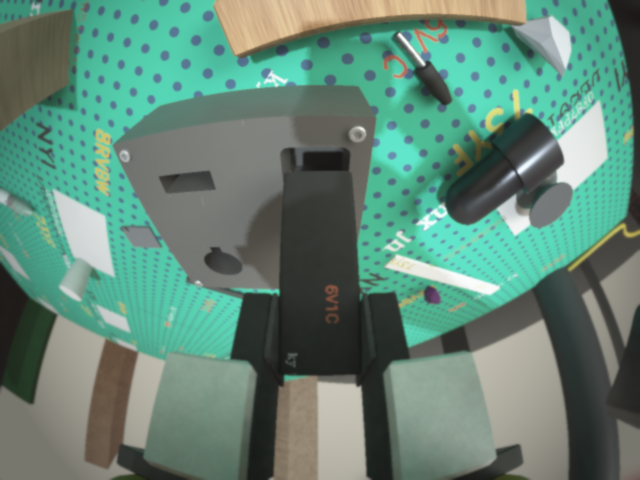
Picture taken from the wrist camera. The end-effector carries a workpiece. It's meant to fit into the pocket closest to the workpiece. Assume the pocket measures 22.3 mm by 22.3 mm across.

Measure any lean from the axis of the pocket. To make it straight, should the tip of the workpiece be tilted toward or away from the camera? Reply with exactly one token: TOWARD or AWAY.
AWAY

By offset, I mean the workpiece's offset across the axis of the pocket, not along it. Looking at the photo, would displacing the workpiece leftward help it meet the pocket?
Yes

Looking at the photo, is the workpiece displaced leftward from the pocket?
No

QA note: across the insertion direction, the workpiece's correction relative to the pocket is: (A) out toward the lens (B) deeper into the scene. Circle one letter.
A

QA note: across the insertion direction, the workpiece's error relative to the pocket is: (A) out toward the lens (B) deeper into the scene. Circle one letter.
B
